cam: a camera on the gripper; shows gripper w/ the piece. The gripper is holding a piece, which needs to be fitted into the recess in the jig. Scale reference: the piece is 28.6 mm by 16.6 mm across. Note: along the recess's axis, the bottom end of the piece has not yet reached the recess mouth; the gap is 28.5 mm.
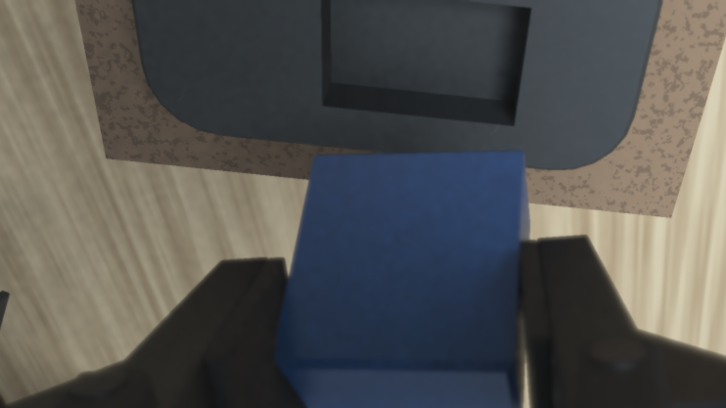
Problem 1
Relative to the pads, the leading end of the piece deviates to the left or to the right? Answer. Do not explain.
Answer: right
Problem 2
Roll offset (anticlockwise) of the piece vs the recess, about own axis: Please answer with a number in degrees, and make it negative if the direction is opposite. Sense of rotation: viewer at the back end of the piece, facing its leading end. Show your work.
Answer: Across its leading end, its midline runs from [336, 186] to [520, 183]
Matched to the recess, that would run from [334, 175] to [519, 194]
So it's rolled about 11° anticlockwise
So: 11
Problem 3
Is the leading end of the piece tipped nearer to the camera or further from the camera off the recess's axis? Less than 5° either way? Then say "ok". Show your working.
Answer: Leading end at [427, 185]
30 mm back along its center line: [404, 377]
If it were straight, that would be at [405, 328]
The difference has a component of 59.1 px further from the camera
At about 5.93 px/mm, that's 59.1 / 5.93 = 10.0 mm
Its back end leans asin(10.0 / 30) = 19° that way, so its leading end points nearer to the camera
So: nearer
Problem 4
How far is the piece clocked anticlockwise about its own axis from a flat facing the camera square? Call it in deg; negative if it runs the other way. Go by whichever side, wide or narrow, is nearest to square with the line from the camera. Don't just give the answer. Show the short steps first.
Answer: Across its leading end, its midline runs from [336, 186] to [520, 183]
Square to the camera, that would run from [334, 173] to [519, 196]
So it's rolled about 13° anticlockwise
So: 13
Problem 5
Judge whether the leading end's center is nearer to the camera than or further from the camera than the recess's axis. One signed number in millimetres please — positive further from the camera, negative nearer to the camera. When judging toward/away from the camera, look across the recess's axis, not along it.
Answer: 5.1
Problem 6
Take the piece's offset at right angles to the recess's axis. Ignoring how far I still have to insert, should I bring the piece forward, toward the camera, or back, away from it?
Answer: I should bring it forward.
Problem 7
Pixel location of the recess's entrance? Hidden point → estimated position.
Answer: [422, 59]
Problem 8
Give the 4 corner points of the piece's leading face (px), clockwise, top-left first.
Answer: [324, 154], [517, 150], [523, 213], [348, 215]
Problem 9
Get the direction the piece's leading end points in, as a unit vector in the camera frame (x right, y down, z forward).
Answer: [0.08, -0.85, 0.52]
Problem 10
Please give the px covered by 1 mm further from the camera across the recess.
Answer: 5.6
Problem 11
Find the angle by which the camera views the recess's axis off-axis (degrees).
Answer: 26
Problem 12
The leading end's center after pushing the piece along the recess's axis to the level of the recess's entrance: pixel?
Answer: [441, 91]
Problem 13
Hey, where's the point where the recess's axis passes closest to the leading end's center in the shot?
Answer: [403, 149]
